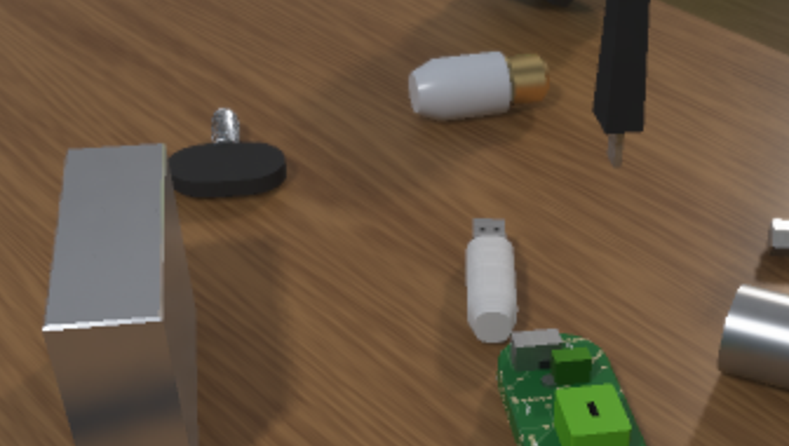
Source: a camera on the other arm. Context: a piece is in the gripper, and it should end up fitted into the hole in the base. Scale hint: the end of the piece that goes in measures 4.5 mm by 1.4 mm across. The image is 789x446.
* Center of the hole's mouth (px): [592, 409]
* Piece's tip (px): [614, 161]
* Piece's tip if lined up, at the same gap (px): [614, 161]

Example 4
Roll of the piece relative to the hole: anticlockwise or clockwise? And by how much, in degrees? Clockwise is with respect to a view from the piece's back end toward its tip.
Hard to tell from this view: probably between 29 deg clockwise and 12 deg anticlockwise. A closer look or another angle would help.

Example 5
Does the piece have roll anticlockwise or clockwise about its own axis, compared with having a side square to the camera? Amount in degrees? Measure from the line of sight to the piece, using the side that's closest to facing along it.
Can't tell exactly from this view: somewhere between 2 deg anticlockwise and 42 deg anticlockwise. I'd look again from closer, or from another side.
